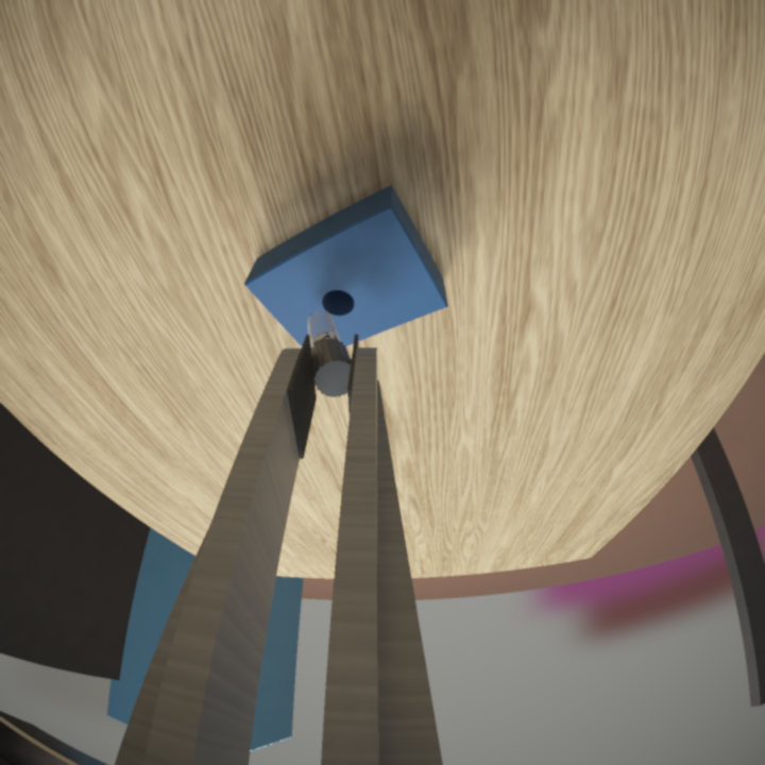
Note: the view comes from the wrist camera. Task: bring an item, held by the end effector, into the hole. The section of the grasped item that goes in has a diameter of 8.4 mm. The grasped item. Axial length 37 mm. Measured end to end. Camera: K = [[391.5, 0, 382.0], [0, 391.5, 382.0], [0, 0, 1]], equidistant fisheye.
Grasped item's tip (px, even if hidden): (319, 321)
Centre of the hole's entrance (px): (338, 303)
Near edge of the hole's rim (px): (340, 290)
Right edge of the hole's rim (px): (354, 306)
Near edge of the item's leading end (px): (321, 310)
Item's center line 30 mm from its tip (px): (332, 366)
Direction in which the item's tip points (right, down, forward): [-0.24, -0.52, 0.82]
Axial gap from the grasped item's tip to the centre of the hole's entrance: 12.5 mm
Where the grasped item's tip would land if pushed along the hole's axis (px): (324, 298)

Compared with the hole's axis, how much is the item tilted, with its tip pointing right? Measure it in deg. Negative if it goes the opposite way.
-11

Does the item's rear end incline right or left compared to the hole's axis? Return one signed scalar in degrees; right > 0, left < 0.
11

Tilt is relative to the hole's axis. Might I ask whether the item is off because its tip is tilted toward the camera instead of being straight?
No

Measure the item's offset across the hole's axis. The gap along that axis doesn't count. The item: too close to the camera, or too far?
Too close

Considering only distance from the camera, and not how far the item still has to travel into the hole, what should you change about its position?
Move it farther from the camera
